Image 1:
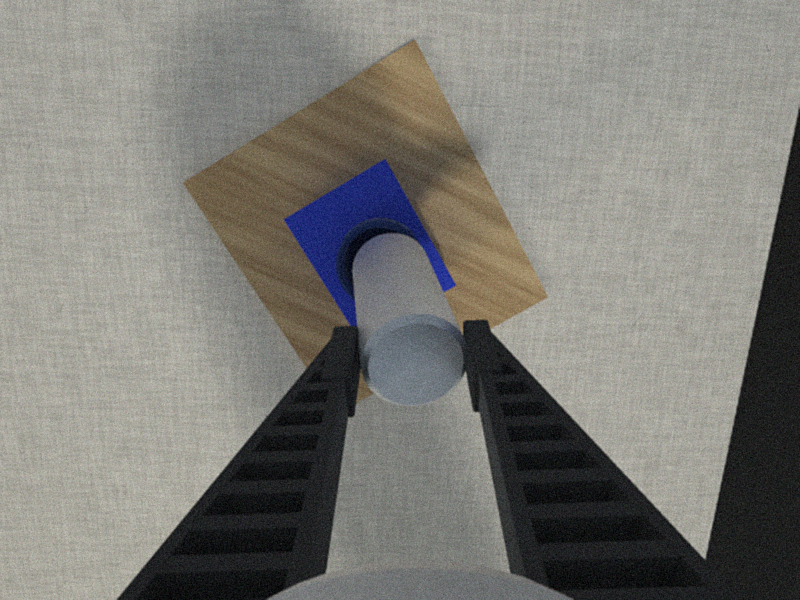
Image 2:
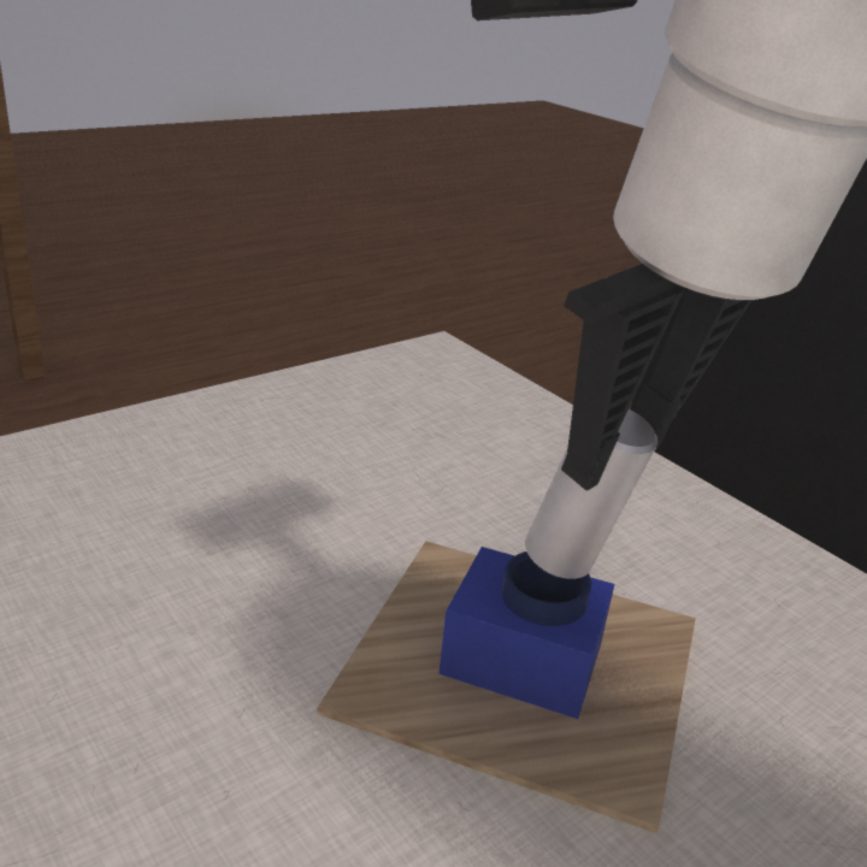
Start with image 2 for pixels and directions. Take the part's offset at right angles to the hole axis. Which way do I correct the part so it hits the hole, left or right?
left
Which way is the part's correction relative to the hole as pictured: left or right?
Left
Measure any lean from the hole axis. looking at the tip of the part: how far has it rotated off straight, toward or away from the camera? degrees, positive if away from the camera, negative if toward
+3.8°
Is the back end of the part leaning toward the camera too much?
Yes
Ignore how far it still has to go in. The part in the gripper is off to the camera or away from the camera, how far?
Away from the camera, 4 mm.
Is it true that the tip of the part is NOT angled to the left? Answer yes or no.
no
